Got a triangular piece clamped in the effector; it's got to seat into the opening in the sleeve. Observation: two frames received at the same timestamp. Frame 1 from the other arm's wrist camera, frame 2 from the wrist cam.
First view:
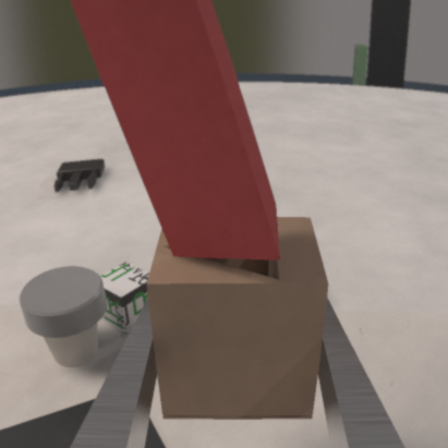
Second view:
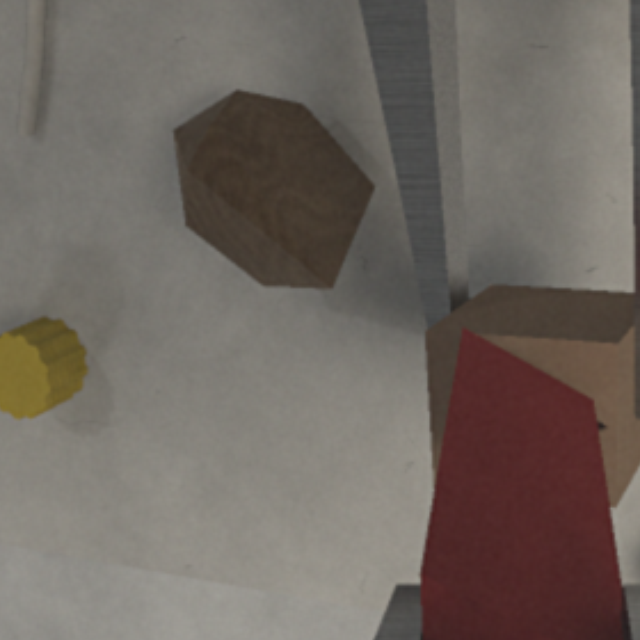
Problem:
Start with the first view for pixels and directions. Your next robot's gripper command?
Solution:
Tilt the triangular piece's tail end 17 degrees right, pivoting on its tip. Shift the triangular piece 1.1 mm left and 6.0 mm to the far side. Then guide it straight in.
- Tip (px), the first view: [242, 238]
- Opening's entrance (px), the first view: [237, 246]
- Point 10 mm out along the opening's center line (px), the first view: [237, 207]
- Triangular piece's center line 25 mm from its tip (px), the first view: [206, 135]
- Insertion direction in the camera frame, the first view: [0.00, 0.81, 0.59]
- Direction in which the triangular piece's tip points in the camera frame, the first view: [0.29, 0.78, 0.55]
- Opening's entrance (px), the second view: [520, 419]
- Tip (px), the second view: [507, 398]
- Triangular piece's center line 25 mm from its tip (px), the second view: [504, 448]
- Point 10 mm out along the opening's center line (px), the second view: [505, 436]
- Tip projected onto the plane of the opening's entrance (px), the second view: [515, 390]
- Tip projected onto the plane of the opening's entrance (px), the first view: [242, 258]
